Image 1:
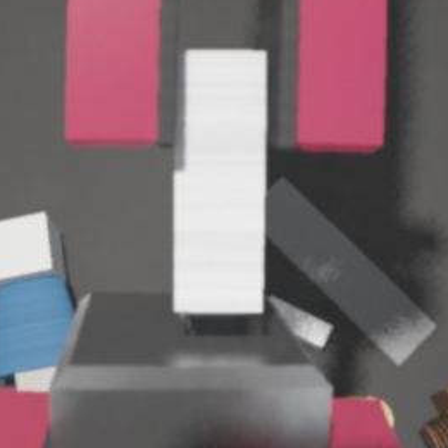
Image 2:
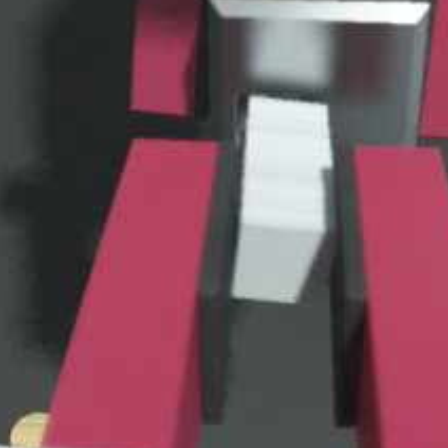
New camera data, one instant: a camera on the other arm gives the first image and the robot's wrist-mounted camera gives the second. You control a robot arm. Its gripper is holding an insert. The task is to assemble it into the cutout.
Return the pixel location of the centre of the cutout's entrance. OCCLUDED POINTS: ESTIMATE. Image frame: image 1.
x=226, y=324
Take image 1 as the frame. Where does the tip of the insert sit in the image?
x=218, y=300
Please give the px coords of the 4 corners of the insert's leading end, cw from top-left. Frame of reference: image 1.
x=180, y=290, x=258, y=291, x=261, y=312, x=174, y=311
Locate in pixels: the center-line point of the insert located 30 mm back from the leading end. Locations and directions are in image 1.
x=220, y=68
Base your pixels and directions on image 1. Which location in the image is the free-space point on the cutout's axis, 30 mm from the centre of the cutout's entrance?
x=232, y=97
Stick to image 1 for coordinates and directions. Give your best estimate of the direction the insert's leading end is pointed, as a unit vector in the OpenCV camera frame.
[0.00, 0.98, 0.18]
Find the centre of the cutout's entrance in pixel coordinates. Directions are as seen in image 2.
x=275, y=130
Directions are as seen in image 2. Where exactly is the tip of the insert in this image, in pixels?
x=283, y=134
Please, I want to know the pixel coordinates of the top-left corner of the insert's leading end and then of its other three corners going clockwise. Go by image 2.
x=250, y=96, x=326, y=105, x=315, y=169, x=242, y=161
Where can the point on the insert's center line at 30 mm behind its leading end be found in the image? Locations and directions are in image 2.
x=283, y=256
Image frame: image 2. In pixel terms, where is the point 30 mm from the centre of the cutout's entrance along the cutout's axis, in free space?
x=268, y=252
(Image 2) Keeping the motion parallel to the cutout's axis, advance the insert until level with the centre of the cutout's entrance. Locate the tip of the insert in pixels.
x=283, y=121
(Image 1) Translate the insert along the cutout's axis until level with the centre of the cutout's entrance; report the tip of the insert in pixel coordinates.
x=218, y=327
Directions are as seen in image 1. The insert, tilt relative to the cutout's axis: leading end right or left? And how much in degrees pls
Right, 1°
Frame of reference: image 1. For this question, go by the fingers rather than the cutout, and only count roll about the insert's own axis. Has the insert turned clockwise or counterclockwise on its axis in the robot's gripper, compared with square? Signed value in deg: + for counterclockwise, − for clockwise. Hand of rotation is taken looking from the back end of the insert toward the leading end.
-6
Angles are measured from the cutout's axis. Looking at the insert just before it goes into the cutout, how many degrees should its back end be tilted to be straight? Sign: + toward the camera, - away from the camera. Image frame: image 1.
-2°
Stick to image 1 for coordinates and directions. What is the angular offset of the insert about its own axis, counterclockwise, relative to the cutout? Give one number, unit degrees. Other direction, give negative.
-6
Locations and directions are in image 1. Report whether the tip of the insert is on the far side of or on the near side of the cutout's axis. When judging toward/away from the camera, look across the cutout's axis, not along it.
Near side
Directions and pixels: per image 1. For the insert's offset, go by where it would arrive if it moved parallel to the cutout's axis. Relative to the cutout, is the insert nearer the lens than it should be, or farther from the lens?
Nearer
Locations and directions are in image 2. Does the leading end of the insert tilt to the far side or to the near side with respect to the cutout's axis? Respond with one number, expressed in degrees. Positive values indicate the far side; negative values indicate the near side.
2
